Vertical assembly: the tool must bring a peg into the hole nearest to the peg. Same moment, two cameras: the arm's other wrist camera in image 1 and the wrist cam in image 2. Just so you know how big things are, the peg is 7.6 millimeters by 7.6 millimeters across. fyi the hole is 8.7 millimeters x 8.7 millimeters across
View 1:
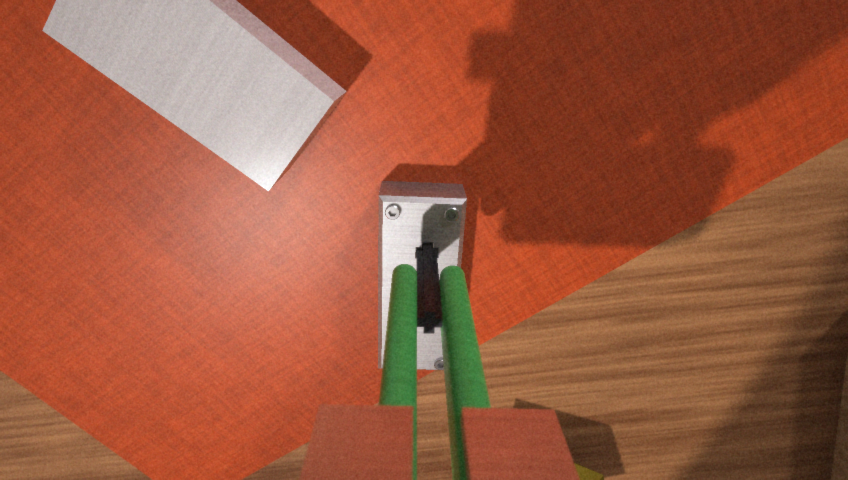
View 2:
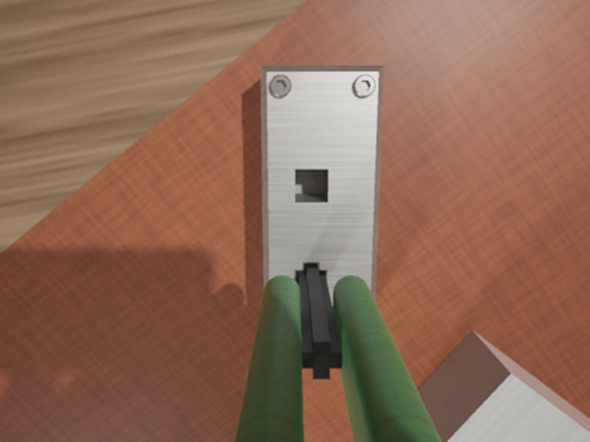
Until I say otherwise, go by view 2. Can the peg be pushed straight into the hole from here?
Yes. It's lined up and straight, so push it straight in.
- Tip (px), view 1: (426, 254)
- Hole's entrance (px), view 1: (427, 252)
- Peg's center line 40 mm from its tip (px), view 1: (429, 312)
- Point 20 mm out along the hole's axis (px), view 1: (428, 277)
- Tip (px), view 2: (312, 280)
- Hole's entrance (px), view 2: (310, 277)
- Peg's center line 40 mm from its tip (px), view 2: (320, 346)
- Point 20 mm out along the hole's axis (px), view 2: (313, 303)
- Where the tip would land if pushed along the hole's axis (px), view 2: (312, 278)
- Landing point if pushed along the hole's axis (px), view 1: (426, 252)

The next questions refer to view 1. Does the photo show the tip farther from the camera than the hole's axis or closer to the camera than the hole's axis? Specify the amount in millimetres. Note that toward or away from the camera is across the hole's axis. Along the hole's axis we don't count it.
0 mm
